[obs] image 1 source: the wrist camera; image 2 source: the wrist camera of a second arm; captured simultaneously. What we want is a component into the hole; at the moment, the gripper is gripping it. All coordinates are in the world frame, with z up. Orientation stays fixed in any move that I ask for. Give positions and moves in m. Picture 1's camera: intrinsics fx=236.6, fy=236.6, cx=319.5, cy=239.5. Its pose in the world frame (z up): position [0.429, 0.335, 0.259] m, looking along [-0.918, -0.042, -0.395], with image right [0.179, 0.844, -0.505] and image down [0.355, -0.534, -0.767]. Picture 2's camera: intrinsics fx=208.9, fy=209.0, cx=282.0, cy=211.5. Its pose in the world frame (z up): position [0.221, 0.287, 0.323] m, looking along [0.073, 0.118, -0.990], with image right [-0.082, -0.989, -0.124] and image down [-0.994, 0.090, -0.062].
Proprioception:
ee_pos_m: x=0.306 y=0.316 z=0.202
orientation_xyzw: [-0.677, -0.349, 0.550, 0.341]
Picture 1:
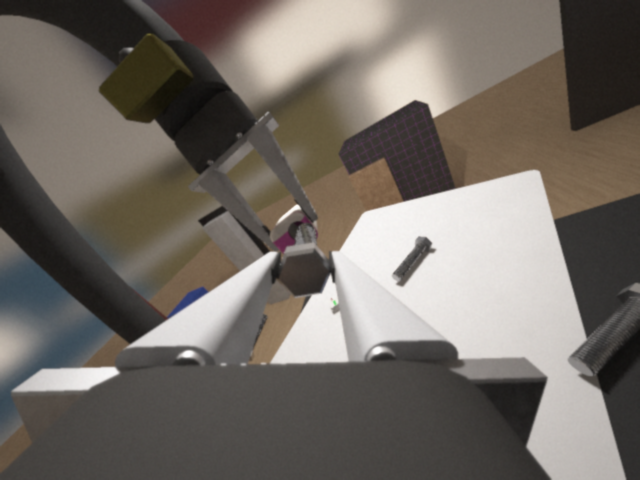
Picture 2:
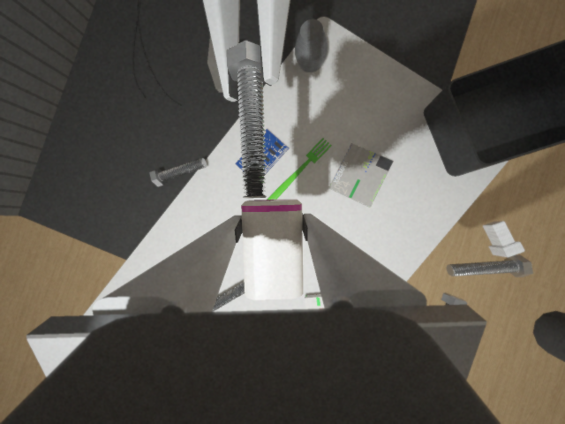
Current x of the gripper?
0.306 m
